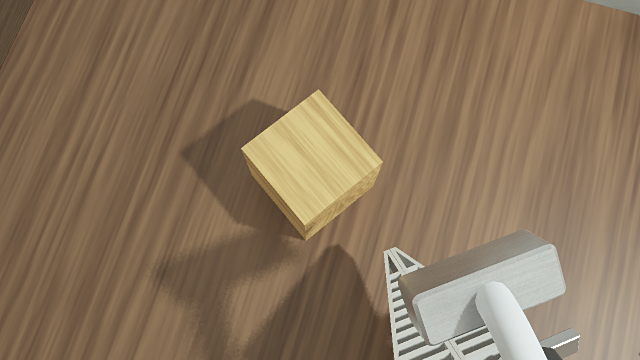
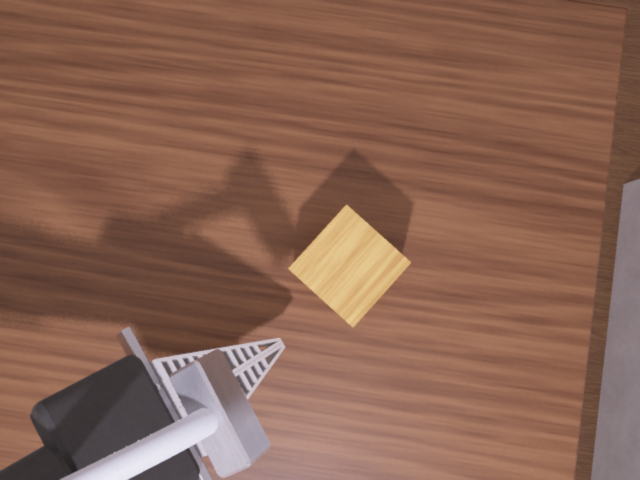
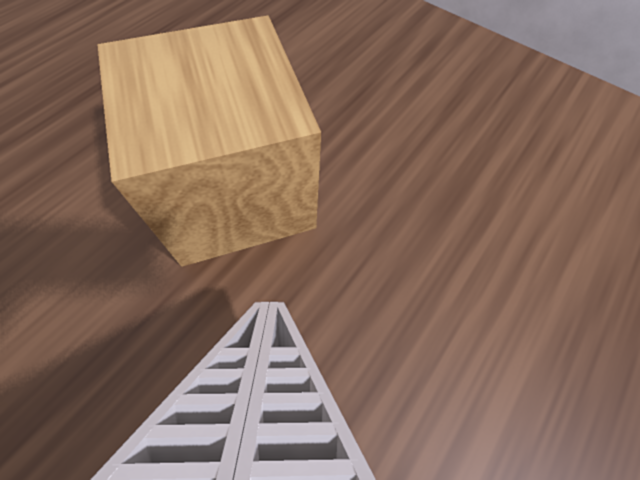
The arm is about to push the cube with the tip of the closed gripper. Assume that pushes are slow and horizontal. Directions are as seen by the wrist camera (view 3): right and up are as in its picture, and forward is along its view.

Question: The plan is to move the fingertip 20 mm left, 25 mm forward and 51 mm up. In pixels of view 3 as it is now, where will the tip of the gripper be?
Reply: (223, 158)

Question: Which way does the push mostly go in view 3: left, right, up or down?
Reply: up

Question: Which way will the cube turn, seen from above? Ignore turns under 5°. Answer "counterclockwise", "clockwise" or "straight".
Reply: straight

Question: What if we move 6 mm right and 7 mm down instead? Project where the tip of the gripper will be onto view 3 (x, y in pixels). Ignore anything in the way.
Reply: (291, 348)

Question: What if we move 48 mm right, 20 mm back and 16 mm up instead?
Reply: (474, 272)

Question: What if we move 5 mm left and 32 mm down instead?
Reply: (252, 439)

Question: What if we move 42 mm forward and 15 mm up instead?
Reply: (285, 259)

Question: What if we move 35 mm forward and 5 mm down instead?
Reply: (283, 313)

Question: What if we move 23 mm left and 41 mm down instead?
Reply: (189, 471)
